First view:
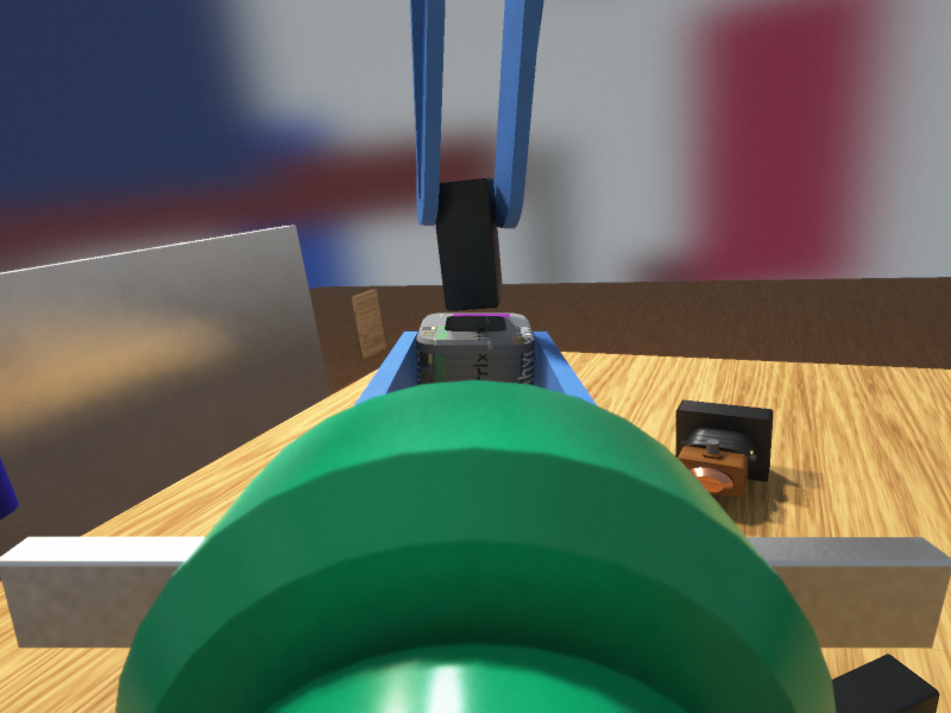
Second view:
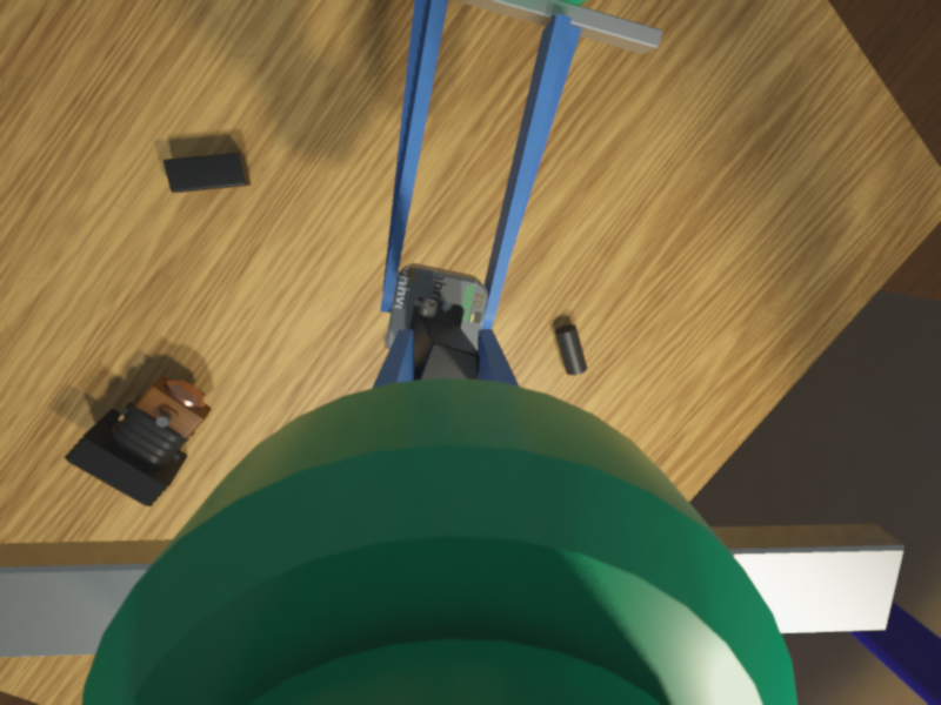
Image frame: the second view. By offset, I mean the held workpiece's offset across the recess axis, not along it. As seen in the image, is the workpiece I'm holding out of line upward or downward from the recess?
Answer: downward
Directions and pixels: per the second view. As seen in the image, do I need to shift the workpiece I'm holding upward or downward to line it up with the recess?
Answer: upward
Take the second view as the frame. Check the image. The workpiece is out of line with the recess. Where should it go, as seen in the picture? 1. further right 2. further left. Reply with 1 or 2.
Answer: 1
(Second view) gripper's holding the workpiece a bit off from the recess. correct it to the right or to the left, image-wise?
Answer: to the right
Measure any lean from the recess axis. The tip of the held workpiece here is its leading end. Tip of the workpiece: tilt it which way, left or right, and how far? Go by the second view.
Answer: 6° to the right
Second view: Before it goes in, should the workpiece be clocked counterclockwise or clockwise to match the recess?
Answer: counterclockwise
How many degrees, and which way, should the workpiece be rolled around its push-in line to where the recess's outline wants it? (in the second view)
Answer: 8° counterclockwise.
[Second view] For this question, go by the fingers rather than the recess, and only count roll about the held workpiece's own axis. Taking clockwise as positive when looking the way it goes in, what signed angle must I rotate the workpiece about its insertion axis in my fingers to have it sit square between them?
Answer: -20°
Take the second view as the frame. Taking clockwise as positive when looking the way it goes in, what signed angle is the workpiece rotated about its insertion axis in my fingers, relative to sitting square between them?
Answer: 20°
